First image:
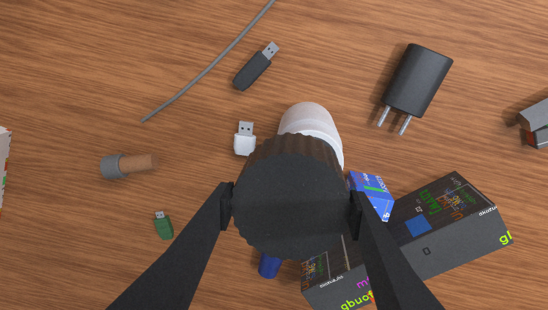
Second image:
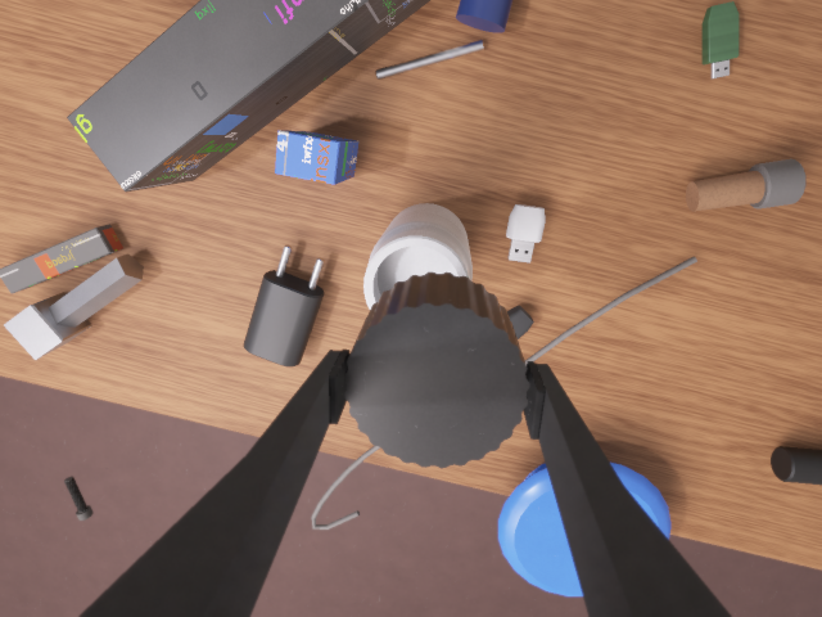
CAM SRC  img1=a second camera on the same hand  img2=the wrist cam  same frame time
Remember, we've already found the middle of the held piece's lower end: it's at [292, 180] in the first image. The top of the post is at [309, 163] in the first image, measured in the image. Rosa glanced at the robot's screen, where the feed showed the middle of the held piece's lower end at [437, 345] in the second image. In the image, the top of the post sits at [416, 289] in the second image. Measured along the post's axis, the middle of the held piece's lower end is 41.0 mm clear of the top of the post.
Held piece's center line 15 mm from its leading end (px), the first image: [291, 193]

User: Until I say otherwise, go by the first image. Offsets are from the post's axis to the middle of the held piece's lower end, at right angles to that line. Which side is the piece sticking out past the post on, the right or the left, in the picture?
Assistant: left

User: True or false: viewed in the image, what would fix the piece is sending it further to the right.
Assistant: True
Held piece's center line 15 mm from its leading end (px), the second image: [436, 366]

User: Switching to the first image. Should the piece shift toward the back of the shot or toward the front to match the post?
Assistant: Toward the back

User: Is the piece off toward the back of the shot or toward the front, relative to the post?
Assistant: Toward the front
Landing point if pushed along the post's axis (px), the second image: [440, 305]
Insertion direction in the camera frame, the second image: [0.08, -0.33, 0.94]
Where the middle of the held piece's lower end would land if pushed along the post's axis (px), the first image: [293, 153]
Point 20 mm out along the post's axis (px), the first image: [309, 176]
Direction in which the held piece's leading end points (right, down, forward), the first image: [0.08, -0.32, 0.94]
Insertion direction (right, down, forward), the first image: [0.08, -0.33, 0.94]
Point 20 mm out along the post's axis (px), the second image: [412, 305]
